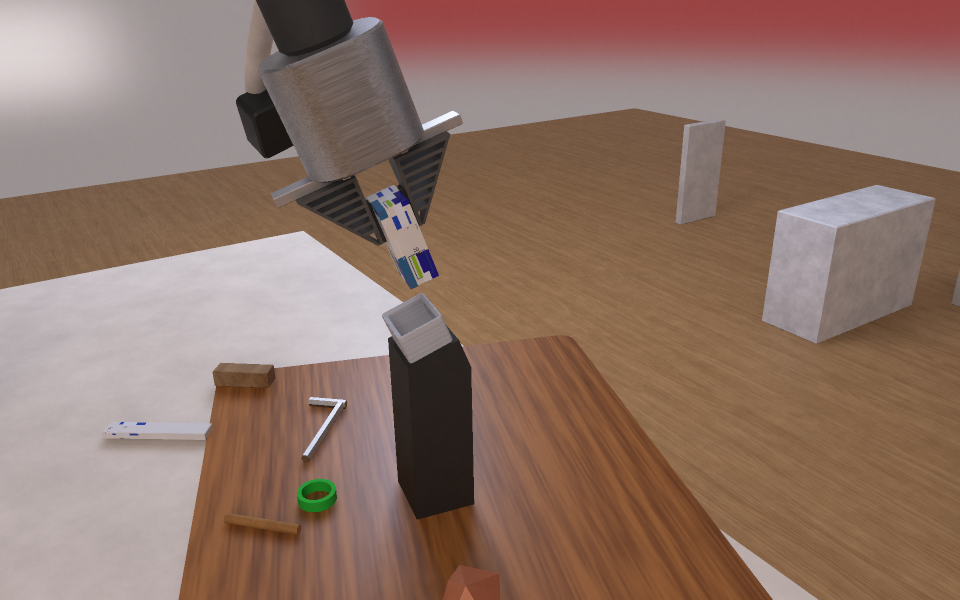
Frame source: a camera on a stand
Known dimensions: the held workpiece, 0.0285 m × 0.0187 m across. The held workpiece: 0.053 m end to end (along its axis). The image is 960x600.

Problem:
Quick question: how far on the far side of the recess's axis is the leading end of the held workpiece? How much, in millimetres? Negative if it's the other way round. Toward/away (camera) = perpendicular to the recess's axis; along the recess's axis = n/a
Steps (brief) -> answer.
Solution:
Tip at (418,274), recess at (410,314)
Gap along the axis ≈ 40.4 mm
Pushed straight in, it lands at (442,326)
Its miss has a component of 24.2 px closer to the camera
Scale that way ≈ 0.75 px/mm
Offset = 24.2 / 0.75 = 32.3 mm
Final answer: -32.3
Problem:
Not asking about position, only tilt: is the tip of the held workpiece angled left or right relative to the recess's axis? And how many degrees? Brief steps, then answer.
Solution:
Tip at (418,274)
50 mm back along its center line: (387,202)
If it were straight, that would be at (385,202)
The difference has a component of 2.3 px right
At about 1.75 px/mm, that's 2.3 / 1.75 = 1.3 mm
Its back end leans asin(1.3 / 50) = 1° that way, so its tip points left
Final answer: left, 1 degree
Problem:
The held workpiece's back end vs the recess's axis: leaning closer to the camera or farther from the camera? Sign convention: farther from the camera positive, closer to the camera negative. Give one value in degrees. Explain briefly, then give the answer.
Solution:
Tip at (418,274)
50 mm back along its center line: (387,202)
If it were straight, that would be at (385,202)
The difference has a component of 0.7 px closer to the camera
At about 0.61 px/mm, that's 0.7 / 0.61 = 1.1 mm
Its back end leans asin(1.1 / 50) = 1° that way, so its tip points farther from the camera
Final answer: -1
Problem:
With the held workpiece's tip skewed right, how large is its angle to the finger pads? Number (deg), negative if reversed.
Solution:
0
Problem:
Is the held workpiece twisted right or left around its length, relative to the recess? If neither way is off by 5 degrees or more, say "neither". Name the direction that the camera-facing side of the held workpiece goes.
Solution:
neither
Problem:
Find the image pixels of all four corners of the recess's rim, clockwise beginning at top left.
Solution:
(386,313), (419,295), (436,315), (401,335)
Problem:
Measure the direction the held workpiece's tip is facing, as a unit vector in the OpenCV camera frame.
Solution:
[0.31, 0.80, 0.51]
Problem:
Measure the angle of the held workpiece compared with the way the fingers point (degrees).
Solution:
0 degrees
